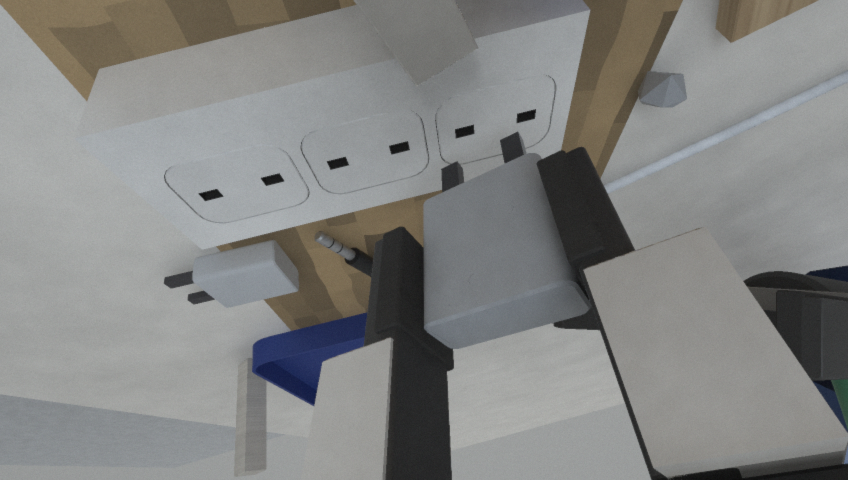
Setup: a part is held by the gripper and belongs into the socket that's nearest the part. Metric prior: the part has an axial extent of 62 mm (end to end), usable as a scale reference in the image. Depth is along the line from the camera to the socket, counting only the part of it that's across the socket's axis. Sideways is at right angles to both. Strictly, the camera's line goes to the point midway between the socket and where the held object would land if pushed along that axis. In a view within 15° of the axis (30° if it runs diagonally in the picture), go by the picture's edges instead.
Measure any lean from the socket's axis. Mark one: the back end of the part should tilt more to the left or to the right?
right

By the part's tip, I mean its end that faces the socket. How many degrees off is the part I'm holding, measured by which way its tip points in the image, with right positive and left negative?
8°

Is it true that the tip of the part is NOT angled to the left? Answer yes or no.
yes

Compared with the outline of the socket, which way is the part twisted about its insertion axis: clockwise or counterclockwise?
It's twisted counterclockwise.

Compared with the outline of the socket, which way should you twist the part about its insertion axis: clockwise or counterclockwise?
Twist it clockwise.

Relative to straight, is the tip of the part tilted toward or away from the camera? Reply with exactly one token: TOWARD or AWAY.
AWAY

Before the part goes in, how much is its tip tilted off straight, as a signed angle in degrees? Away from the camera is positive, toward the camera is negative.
+11°

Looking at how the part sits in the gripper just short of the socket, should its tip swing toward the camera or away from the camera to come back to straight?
Its tip should swing 11° toward the camera.

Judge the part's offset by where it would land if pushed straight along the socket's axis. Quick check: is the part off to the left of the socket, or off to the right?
It's off to the left.
